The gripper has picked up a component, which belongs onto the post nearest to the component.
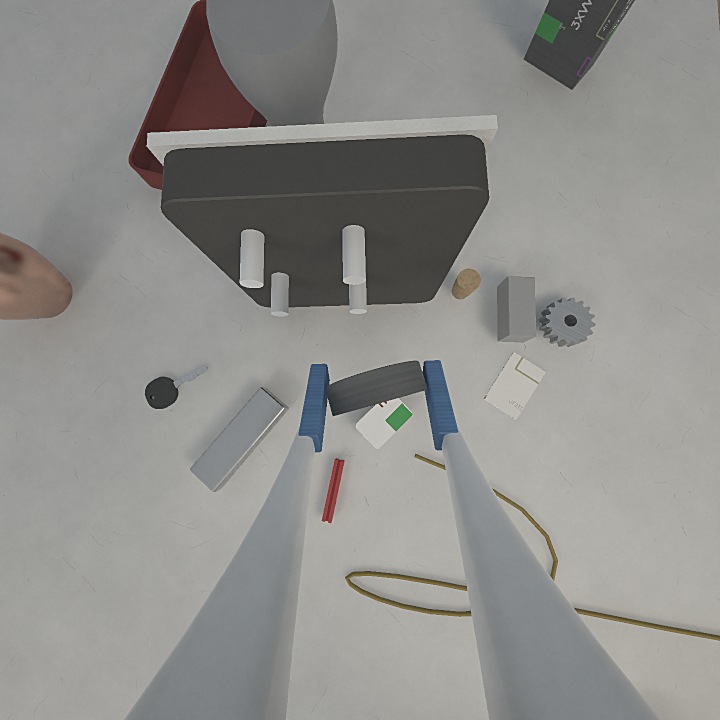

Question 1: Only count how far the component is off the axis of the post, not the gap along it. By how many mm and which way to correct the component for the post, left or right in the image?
6.9 mm left
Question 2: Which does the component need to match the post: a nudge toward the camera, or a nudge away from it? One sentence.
It needs a nudge away from the camera.
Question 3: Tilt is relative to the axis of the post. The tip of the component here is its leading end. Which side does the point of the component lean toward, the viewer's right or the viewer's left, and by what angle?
The viewer's left, 14°
